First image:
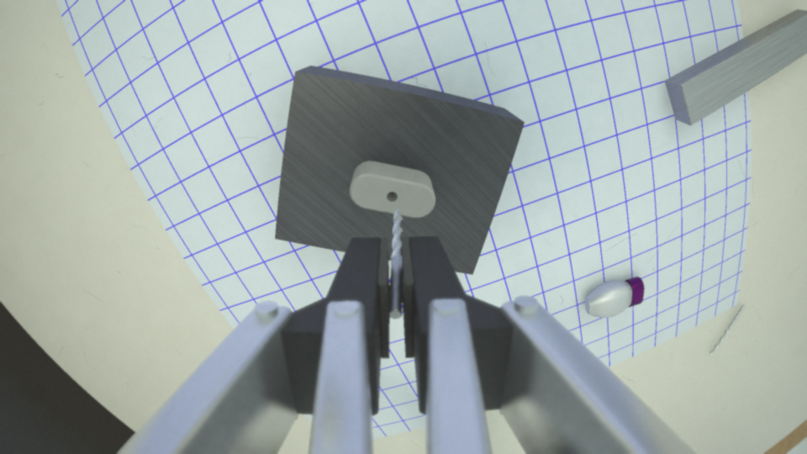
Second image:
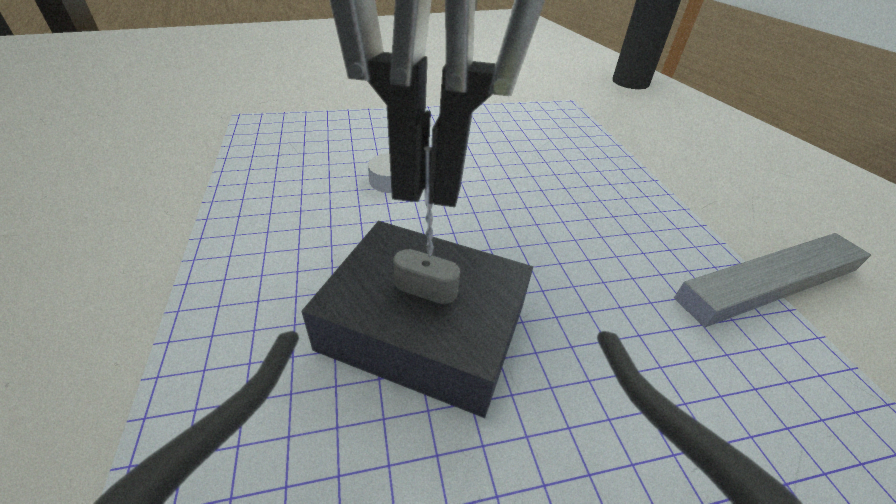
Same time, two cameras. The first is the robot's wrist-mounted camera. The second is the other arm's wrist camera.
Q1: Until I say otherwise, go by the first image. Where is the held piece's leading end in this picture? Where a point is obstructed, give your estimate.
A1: [398, 213]
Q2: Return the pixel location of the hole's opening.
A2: [392, 196]
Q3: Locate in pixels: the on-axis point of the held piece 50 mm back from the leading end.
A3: [395, 297]
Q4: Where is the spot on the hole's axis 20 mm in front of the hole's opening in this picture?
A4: [392, 218]
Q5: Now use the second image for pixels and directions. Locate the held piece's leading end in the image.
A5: [429, 255]
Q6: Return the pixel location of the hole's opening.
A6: [425, 263]
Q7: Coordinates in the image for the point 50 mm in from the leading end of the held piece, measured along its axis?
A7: [428, 164]
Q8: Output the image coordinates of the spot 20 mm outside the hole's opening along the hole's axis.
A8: [426, 232]
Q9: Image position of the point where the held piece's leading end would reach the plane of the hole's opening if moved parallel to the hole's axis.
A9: [429, 268]
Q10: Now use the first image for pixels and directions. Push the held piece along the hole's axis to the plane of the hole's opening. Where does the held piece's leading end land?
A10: [397, 203]
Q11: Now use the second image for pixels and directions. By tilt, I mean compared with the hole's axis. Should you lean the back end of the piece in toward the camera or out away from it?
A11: away
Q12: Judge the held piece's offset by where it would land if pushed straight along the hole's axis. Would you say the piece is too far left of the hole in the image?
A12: No
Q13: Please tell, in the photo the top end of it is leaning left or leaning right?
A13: left
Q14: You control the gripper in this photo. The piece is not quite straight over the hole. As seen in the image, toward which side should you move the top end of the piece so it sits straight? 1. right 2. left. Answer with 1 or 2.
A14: 1
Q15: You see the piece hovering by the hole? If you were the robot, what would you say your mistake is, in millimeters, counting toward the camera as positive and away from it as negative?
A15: +3.3 mm
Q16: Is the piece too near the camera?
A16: Yes
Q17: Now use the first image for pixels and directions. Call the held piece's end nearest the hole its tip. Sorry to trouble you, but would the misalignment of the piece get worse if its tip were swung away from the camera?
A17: No
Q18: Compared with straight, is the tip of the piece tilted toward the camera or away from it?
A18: The tip is tilted 2° toward the camera.
